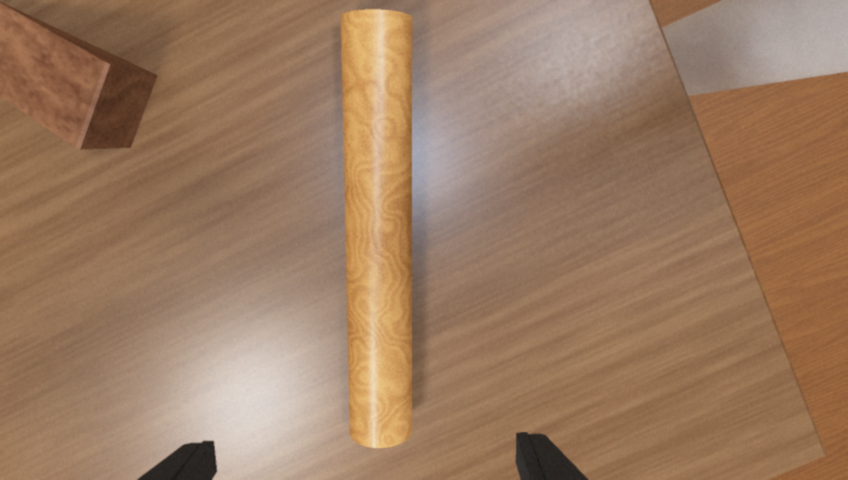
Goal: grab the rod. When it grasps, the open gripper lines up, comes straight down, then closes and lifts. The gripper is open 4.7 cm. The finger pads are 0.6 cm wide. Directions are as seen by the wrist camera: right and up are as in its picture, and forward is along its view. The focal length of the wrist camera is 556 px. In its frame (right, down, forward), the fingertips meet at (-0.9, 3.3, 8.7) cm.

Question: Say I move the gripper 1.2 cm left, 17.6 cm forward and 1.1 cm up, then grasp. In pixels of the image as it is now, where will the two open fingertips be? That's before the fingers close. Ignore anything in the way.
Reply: (330, 287) and (429, 285)

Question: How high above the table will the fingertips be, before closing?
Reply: 1.6 cm

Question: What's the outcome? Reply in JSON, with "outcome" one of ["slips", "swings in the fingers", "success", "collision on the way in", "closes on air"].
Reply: {"outcome": "success"}
